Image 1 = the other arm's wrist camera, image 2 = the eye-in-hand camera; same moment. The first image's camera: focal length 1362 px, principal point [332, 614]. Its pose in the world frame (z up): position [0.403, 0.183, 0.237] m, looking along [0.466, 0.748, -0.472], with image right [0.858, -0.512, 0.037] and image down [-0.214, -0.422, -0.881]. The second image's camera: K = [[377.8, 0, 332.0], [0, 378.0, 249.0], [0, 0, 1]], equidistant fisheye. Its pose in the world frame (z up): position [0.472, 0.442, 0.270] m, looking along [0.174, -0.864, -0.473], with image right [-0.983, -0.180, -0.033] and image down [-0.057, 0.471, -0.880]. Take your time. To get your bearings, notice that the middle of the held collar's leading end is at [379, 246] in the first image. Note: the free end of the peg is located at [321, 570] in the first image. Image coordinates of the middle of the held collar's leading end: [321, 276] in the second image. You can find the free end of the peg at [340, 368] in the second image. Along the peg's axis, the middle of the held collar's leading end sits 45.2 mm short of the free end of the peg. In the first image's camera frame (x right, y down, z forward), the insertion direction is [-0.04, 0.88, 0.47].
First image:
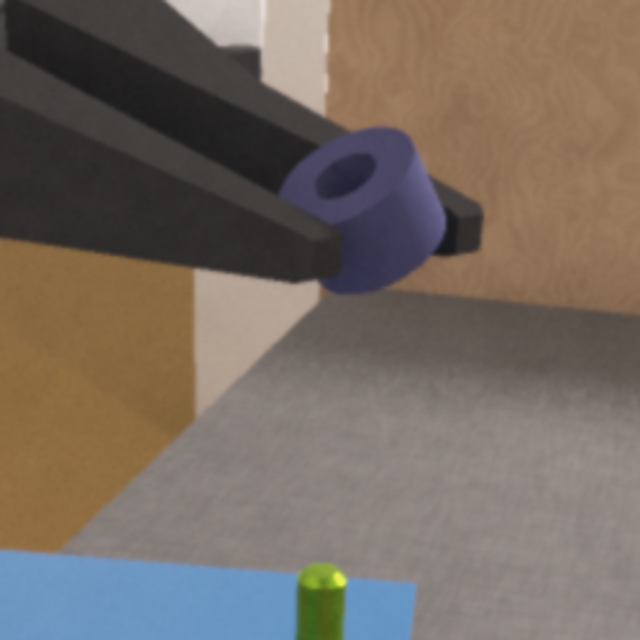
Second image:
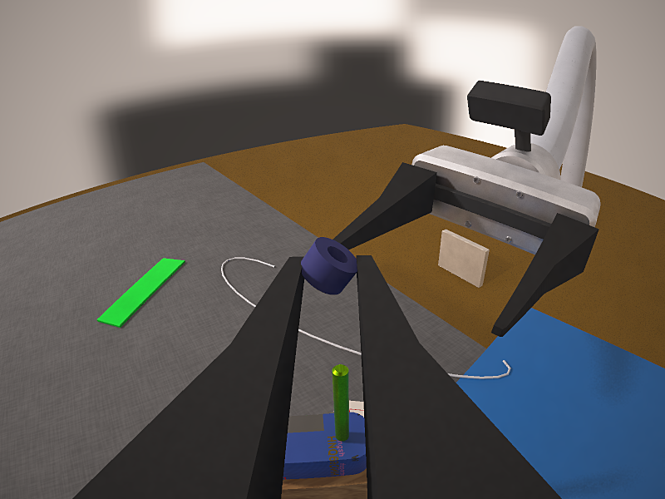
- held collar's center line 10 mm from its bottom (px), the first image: [348, 183]
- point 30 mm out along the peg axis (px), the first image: [329, 365]
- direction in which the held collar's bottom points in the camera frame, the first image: [0.41, 0.58, 0.71]
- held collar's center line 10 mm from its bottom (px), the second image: [335, 256]
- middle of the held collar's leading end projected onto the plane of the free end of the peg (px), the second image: [326, 365]
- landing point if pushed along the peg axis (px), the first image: [362, 564]
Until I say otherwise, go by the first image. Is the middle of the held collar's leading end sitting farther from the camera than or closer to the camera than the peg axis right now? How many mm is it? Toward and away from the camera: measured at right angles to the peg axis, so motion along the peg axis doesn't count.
2.5 mm farther
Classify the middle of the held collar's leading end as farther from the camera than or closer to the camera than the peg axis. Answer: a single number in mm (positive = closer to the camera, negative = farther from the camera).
-2.5
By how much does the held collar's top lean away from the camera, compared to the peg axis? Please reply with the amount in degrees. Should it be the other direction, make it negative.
-24
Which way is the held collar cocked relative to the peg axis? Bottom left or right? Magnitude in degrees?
25° right
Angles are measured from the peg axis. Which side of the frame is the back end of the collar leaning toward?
Left
